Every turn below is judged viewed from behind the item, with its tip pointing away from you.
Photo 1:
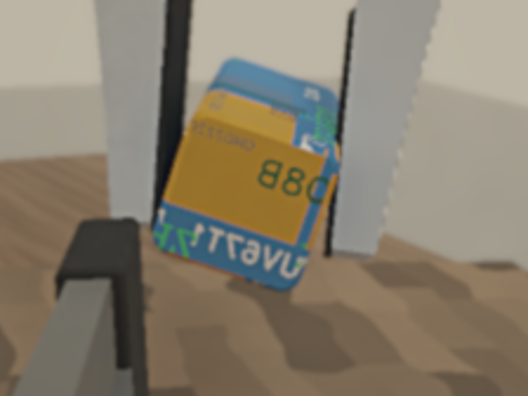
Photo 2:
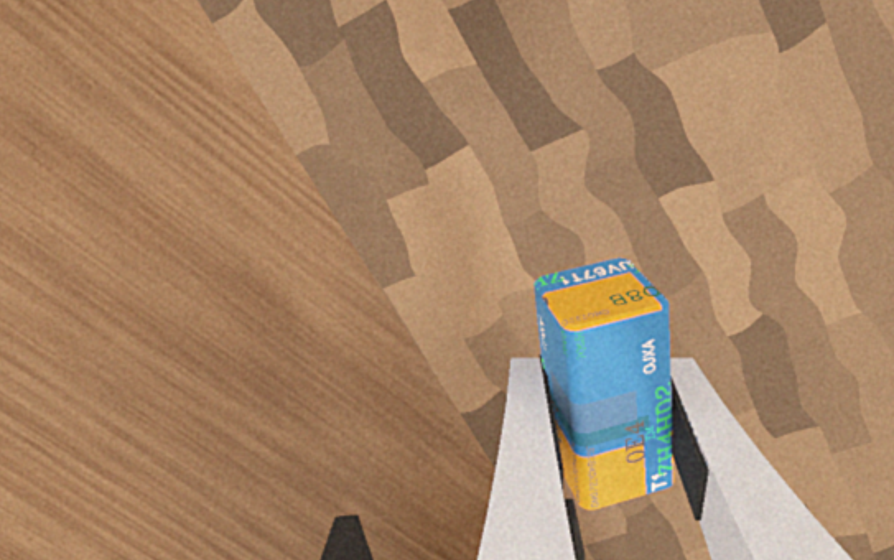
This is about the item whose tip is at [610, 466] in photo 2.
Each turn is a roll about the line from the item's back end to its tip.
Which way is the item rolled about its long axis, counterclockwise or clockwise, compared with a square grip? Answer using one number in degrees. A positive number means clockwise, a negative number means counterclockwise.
-14
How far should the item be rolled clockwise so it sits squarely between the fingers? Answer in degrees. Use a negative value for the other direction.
14
